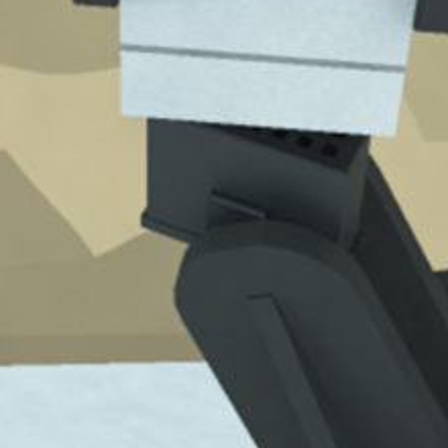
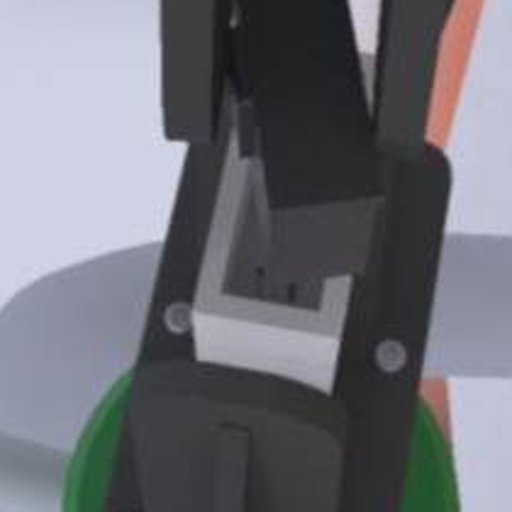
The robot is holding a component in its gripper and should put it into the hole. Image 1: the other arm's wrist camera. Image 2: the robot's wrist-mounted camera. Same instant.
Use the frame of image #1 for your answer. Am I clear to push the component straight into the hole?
Not yet. Roll the component 19° clockwise, as seen from its tail end. Then guide it straight in.
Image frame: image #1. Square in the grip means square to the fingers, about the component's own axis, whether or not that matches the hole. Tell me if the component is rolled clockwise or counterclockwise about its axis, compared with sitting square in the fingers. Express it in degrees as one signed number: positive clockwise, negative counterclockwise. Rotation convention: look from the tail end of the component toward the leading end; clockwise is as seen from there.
-13
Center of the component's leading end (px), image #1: [259, 116]
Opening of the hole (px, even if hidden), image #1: [262, 81]
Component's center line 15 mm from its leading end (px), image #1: [253, 204]
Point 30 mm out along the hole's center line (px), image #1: [249, 256]
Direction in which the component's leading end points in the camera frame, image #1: [0.06, -0.79, -0.62]
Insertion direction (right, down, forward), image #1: [0.06, -0.79, -0.62]
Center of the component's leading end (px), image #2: [296, 156]
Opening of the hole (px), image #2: [295, 179]
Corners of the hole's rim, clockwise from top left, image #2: [272, 55], [365, 72], [319, 312], [219, 294]
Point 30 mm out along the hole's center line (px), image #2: [304, 32]
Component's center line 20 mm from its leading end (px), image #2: [302, 58]
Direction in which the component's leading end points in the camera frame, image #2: [-0.06, 0.43, 0.90]
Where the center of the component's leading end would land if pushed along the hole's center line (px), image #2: [295, 179]
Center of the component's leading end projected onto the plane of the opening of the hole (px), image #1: [262, 81]
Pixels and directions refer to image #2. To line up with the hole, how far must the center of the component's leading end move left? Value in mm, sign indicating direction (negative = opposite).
0.0
